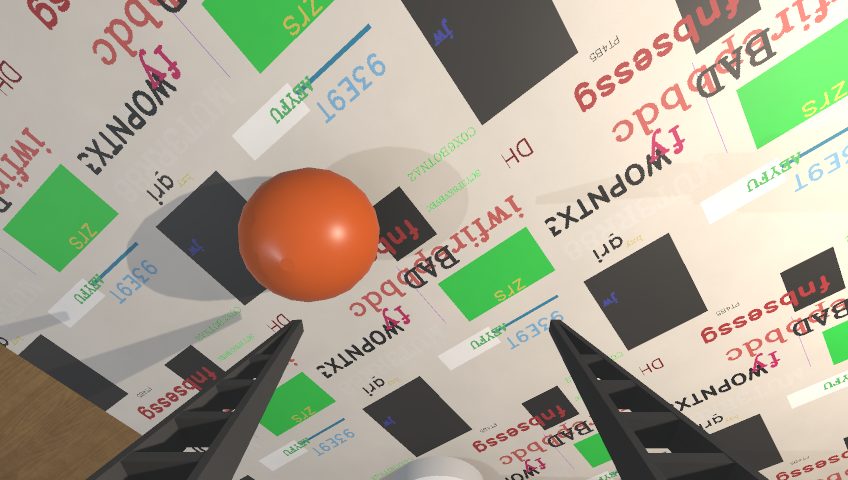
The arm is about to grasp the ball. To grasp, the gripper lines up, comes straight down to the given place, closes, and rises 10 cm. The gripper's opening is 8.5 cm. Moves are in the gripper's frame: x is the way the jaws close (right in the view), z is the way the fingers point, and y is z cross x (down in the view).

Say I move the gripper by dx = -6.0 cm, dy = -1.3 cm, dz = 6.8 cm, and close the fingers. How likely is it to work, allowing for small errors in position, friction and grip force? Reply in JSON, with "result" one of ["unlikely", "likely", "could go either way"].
{"result": "likely"}

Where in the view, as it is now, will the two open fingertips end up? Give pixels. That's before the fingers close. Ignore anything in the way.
(229, 224) and (392, 223)

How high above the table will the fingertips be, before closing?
3.8 cm
